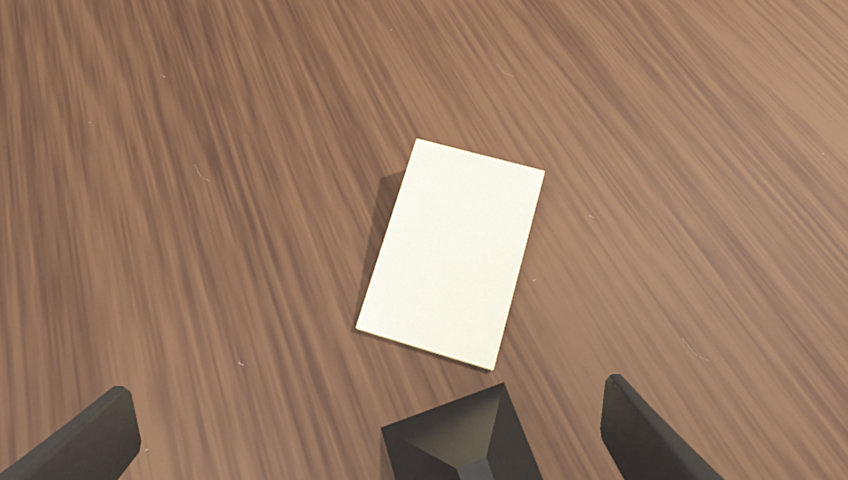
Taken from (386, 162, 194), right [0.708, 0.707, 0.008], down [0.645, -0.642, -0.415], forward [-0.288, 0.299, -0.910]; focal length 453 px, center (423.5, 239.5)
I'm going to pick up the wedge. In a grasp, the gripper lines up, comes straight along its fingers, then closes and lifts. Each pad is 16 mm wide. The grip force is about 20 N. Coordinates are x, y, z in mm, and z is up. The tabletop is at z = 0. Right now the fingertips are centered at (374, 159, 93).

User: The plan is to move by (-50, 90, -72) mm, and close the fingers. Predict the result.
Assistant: It slips out of the fingers as they lift.

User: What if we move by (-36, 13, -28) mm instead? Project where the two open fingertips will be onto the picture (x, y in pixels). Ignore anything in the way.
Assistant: (167, 296) and (496, 289)

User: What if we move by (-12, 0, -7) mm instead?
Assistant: (125, 378) and (549, 368)

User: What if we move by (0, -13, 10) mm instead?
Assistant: (39, 469) and (580, 454)

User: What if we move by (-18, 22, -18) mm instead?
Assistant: (212, 308) and (571, 300)
